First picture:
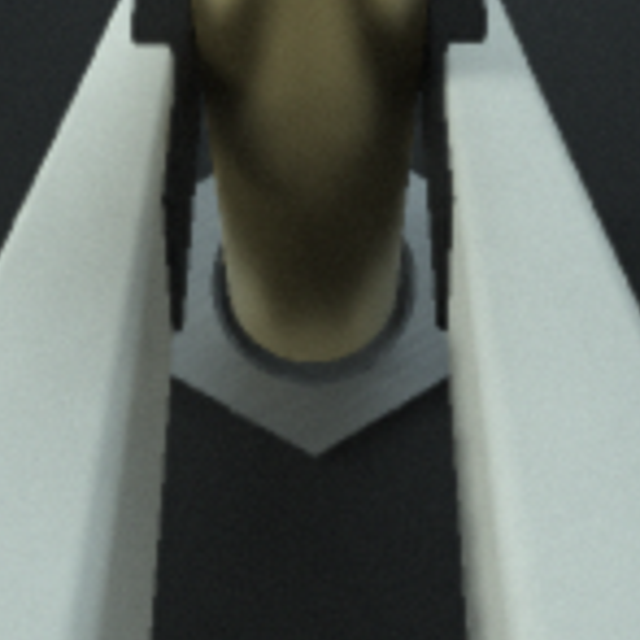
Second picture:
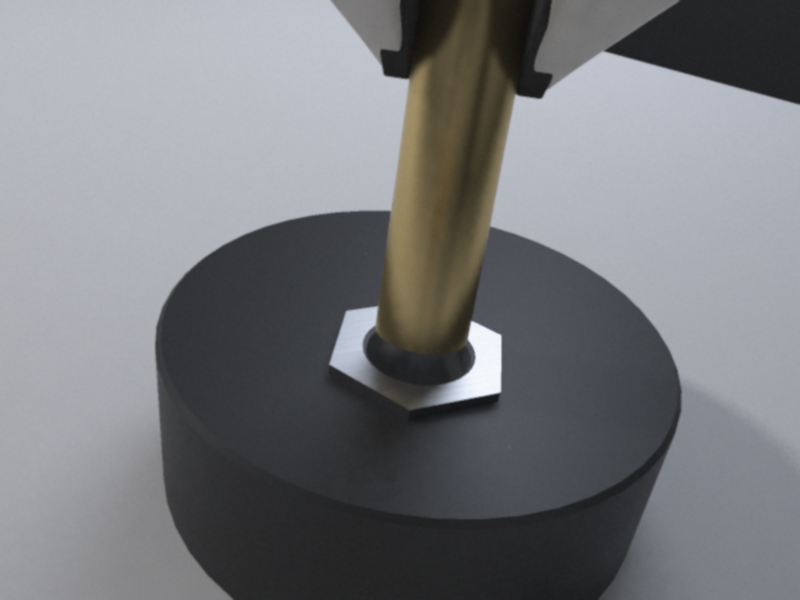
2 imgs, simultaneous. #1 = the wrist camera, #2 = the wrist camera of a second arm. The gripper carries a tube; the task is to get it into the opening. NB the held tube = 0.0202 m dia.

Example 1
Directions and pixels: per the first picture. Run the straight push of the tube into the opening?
No. Tilt the tube's upper end 8° down in the image, pivoting on its lower end. Then slide it straight in.
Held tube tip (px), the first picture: [313, 280]
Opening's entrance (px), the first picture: [314, 282]
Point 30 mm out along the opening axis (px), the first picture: [311, 221]
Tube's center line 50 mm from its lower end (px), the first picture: [311, 97]
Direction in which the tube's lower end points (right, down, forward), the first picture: [-0.03, 0.47, 0.88]
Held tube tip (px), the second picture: [421, 331]
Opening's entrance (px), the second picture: [419, 349]
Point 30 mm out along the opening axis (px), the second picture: [438, 228]
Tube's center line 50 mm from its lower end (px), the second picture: [460, 97]
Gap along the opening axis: 0.0056 m
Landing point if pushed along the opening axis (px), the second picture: [418, 351]
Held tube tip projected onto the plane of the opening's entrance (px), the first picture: [313, 290]
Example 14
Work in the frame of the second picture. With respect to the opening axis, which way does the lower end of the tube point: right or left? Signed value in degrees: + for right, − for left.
0
